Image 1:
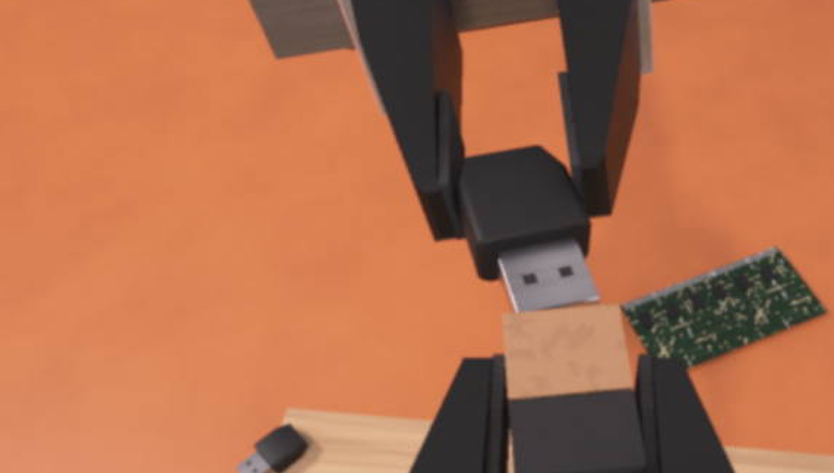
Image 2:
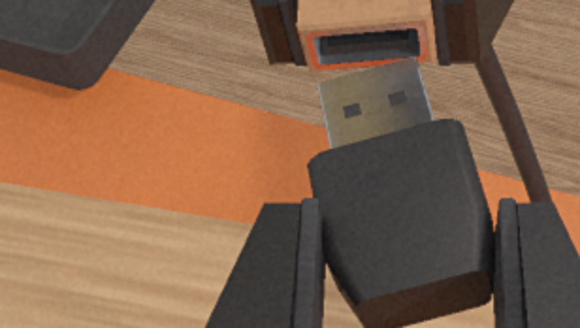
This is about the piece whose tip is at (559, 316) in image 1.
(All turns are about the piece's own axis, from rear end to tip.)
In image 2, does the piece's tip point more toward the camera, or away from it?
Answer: away

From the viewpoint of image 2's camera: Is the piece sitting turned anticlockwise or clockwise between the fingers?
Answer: anticlockwise

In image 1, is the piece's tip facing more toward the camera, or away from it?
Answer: toward
